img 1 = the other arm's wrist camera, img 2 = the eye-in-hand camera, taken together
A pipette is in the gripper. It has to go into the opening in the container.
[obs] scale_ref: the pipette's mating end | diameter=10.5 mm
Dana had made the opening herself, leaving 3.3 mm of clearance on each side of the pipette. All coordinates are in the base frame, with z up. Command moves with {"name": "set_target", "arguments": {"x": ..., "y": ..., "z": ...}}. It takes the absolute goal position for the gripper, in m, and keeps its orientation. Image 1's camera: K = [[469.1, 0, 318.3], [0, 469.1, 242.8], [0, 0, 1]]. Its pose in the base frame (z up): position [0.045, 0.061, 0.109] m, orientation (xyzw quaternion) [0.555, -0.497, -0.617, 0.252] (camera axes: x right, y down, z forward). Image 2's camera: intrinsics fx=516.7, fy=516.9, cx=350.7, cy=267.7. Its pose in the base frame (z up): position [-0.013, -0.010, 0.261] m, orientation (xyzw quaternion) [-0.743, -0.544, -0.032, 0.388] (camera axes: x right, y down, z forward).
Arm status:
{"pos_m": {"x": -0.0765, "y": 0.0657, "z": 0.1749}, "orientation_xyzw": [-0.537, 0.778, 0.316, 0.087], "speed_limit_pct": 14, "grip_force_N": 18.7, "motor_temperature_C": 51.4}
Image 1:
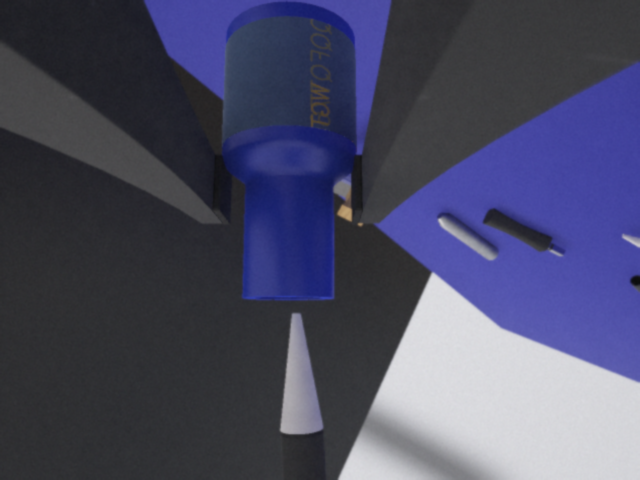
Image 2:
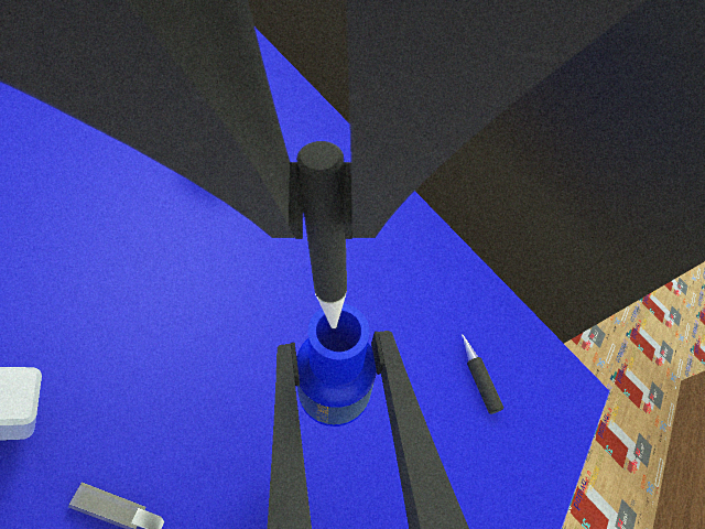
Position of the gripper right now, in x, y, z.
{"x": -0.0765, "y": 0.0657, "z": 0.1749}
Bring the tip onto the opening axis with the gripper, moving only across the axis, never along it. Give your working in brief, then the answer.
Now at {"x": -0.0765, "y": 0.0657, "z": 0.1749}
Move by {"x": 0.0009, "y": 0.0016, "z": 0.0008}
x: -0.0765 + 0.0009 = -0.0756
y: 0.0657 + 0.0016 = 0.0673
z: 0.1749 + 0.0008 = 0.1757
So: {"name": "set_target", "arguments": {"x": -0.0756, "y": 0.0673, "z": 0.1757}}
